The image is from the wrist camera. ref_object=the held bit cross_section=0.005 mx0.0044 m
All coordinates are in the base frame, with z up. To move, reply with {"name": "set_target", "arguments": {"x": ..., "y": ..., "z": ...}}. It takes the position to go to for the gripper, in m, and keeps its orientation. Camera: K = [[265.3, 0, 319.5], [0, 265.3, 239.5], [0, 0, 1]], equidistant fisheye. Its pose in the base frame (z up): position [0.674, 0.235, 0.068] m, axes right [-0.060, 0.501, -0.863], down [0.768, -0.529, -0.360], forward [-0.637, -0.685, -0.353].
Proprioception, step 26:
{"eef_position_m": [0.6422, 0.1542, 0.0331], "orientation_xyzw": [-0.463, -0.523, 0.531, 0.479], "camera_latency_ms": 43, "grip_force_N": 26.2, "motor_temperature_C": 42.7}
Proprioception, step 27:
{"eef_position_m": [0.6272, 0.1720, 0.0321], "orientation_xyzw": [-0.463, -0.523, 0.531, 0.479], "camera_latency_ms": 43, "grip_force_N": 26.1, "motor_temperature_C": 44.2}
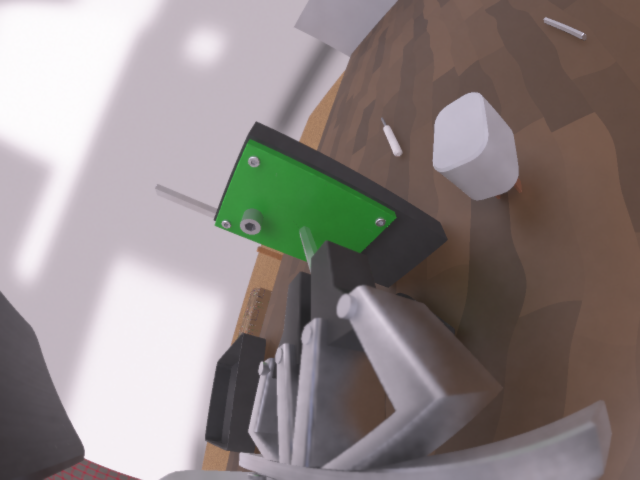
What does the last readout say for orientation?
[-0.463, -0.523, 0.531, 0.479]

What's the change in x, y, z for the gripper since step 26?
[-0.0150, 0.0178, -0.0010]

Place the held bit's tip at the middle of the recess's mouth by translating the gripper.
{"name": "set_target", "arguments": {"x": 0.6274, "y": 0.1612, "z": 0.0535}}
